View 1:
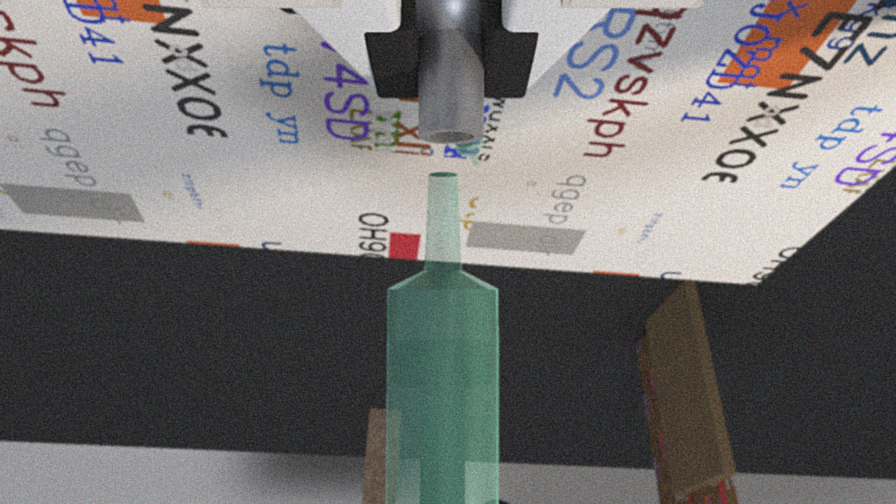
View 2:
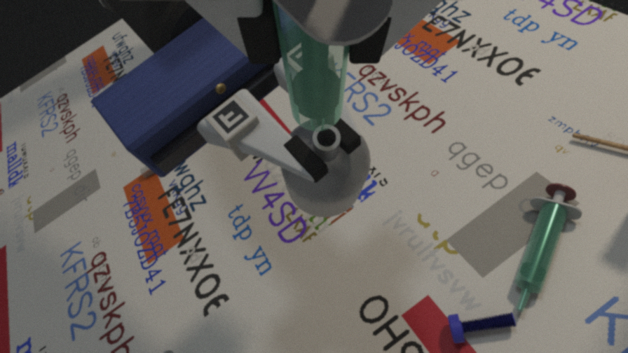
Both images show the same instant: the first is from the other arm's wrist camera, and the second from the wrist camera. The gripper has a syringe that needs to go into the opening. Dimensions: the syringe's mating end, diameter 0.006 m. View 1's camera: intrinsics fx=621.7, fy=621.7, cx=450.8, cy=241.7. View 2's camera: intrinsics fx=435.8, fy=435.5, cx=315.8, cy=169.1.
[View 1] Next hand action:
Move the syringe 0.13 cm right and 0.39 cm to the far side. Then slide it straight in.

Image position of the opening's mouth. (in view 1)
(451, 137)

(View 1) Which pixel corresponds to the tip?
(443, 174)

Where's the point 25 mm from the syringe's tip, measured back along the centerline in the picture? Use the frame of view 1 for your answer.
(442, 329)

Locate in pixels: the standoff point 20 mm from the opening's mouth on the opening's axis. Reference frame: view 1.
(451, 254)

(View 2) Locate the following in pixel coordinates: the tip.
(317, 126)

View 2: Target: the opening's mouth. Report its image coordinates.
(326, 137)

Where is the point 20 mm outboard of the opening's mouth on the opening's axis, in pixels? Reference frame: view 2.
(327, 119)

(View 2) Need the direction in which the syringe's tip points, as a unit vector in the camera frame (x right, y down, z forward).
[0.01, 0.26, 0.97]

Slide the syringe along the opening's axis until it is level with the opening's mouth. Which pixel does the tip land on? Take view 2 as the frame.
(317, 132)

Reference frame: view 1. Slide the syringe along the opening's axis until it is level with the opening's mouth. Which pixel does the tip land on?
(443, 131)
